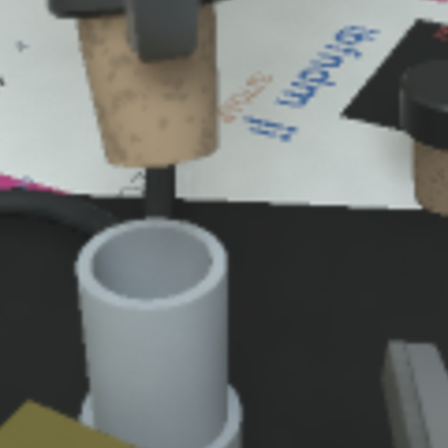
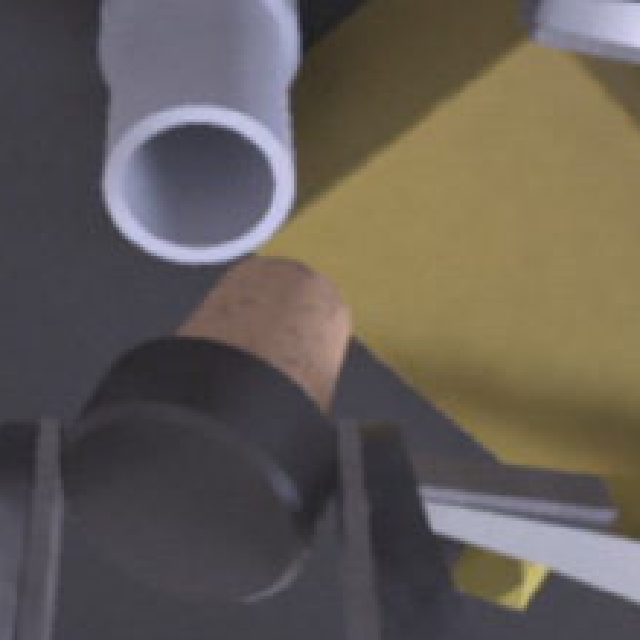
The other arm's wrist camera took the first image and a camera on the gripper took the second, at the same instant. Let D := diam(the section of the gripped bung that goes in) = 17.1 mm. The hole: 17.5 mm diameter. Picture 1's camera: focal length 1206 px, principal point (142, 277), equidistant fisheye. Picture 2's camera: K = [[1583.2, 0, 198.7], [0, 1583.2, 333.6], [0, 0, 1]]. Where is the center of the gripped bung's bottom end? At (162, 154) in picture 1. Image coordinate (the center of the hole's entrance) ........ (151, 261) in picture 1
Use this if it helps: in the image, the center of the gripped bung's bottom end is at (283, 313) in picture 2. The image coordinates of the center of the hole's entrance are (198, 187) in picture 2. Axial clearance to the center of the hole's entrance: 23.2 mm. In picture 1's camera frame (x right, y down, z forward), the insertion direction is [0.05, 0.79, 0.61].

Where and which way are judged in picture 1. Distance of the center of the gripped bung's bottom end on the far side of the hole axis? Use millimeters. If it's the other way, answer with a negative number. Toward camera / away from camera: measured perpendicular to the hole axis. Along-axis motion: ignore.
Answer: -8.3
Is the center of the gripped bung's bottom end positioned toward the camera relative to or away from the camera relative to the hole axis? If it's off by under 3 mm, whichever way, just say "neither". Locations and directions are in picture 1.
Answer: Toward
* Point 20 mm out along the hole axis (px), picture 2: (198, 298)
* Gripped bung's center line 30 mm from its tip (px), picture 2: (177, 512)
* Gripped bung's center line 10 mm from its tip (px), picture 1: (153, 76)
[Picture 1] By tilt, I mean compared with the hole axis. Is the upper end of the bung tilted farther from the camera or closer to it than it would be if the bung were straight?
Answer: farther
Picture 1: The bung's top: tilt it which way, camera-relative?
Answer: Toward the camera.
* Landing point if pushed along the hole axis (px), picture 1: (169, 296)
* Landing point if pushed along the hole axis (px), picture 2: (274, 183)
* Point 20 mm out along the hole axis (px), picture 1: (144, 142)
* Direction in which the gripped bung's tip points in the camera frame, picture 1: [0.12, 0.95, 0.30]
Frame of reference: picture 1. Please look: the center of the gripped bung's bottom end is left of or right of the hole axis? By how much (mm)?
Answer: Right, 2.3 mm
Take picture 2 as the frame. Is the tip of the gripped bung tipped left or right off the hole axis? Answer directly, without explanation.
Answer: Right
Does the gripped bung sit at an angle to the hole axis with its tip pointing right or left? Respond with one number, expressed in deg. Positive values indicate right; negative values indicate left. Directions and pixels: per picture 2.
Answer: +20
